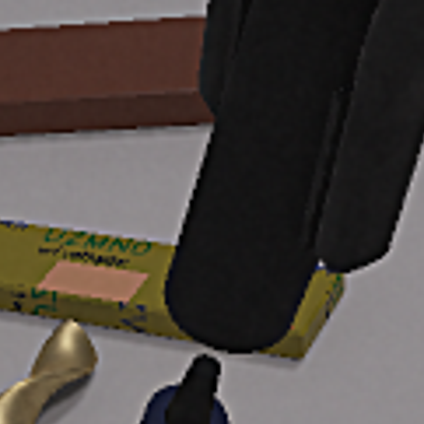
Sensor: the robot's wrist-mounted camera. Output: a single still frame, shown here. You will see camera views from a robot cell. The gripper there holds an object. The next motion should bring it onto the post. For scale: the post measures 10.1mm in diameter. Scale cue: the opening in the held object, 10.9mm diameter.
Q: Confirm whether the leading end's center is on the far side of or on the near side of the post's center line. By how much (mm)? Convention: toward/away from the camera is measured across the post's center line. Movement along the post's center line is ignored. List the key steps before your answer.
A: Leading end at [228, 302], post at [206, 366]
Gap along the axis ≈ 9.1 mm
Pushed straight on, it lands at [205, 364]
Its miss has a component of 1.7 px to the far side
Scale that way ≈ 7.59 px/mm
Offset = 1.7 / 7.59 = 0.2 mm
Answer: 0.2 mm to the far side
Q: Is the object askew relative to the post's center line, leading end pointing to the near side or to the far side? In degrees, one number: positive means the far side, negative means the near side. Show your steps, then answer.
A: If it were straight, the object would be seen about 44° from end-on
It's seen about 44° from end-on
Its rear end leans 44 - 44 = 0°
Answer: 0
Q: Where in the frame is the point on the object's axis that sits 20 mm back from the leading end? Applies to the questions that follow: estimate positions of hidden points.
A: [288, 140]
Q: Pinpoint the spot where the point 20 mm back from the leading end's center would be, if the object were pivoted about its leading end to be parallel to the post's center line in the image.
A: [288, 140]
